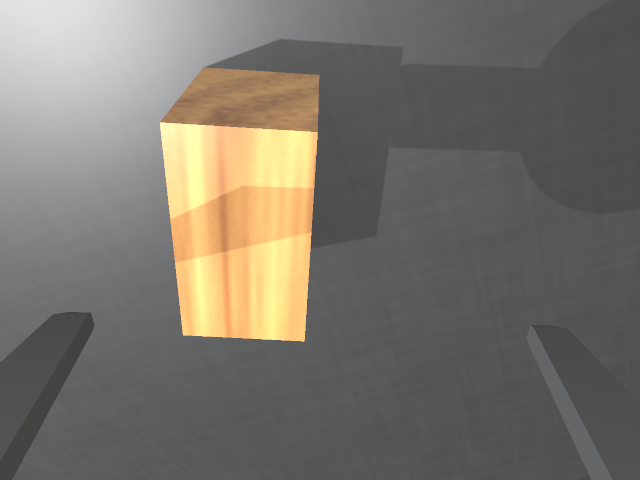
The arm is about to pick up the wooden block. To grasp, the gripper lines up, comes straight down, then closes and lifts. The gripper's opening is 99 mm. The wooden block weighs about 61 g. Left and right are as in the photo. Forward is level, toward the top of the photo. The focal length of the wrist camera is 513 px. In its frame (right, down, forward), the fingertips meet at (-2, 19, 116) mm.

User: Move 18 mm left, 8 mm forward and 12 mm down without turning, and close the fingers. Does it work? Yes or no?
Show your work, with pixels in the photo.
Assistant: Open fingertips: (27, 261) and (443, 273)
Their height above the table: 56 mm
Way in: clear.
Between the pads: nothing. They close 8 mm short of it.
Answer: No

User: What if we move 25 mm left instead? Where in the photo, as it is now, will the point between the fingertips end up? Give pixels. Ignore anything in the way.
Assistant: (202, 324)

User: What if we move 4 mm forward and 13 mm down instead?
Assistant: (312, 276)

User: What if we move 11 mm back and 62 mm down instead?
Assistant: (315, 226)

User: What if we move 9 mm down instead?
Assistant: (312, 299)

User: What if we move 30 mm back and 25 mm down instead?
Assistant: (314, 344)

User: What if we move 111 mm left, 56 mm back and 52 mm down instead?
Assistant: (17, 341)

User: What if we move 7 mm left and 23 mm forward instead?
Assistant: (275, 239)
